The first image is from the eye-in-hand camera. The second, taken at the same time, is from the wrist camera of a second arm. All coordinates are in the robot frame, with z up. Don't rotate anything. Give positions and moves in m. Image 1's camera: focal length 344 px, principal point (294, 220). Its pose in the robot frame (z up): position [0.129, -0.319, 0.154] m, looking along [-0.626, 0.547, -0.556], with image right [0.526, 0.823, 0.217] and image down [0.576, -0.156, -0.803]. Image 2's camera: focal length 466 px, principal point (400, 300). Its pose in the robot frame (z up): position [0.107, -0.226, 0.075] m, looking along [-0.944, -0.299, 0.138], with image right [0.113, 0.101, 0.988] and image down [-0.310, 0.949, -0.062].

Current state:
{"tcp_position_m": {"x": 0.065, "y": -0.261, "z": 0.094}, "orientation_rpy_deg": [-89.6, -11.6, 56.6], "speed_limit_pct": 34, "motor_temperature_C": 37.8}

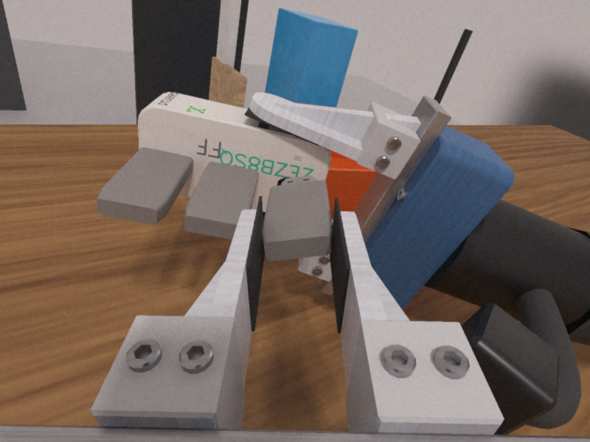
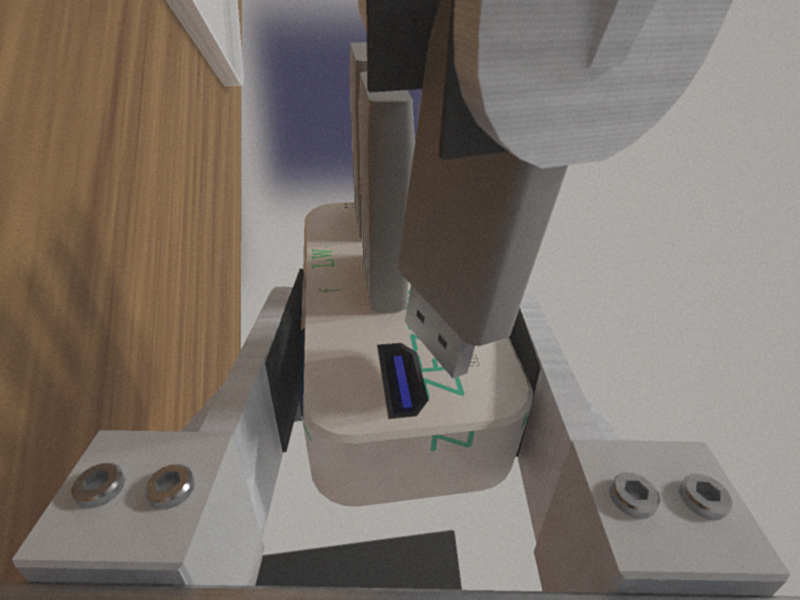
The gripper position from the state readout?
{"x": 0.065, "y": -0.261, "z": 0.094}

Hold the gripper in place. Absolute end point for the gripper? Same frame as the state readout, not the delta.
{"x": 0.065, "y": -0.261, "z": 0.094}

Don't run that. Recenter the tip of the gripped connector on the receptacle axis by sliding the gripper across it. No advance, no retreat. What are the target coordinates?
{"x": 0.065, "y": -0.261, "z": 0.088}
